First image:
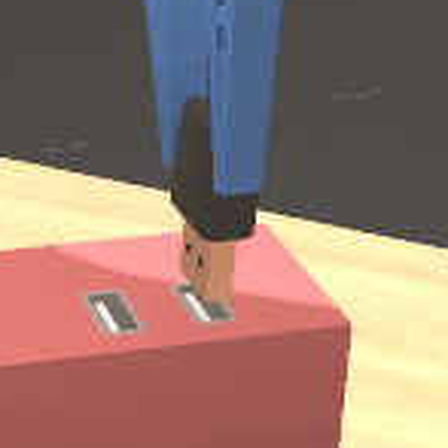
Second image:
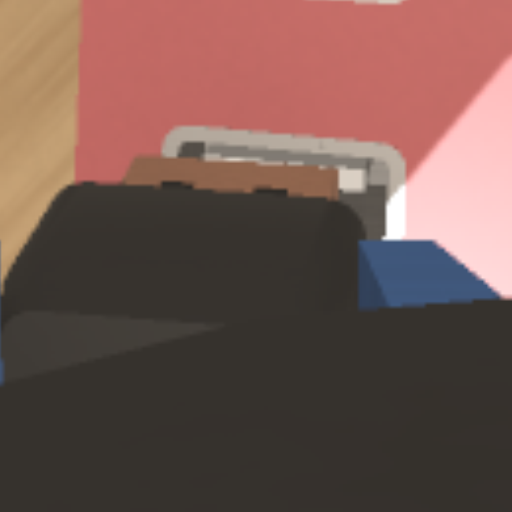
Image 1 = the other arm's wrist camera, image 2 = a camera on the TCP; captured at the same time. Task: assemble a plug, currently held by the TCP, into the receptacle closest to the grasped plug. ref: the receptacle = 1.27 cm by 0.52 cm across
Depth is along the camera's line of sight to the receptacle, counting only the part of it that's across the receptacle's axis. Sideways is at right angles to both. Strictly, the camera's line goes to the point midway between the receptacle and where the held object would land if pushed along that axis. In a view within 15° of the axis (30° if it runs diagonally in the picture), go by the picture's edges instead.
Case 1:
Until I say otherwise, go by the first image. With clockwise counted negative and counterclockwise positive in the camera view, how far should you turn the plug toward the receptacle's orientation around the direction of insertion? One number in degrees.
-2°
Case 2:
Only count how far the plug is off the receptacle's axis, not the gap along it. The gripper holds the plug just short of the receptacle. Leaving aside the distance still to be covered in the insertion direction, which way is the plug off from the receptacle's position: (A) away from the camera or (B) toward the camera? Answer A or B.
B
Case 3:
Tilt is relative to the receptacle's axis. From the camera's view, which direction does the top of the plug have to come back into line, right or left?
Left
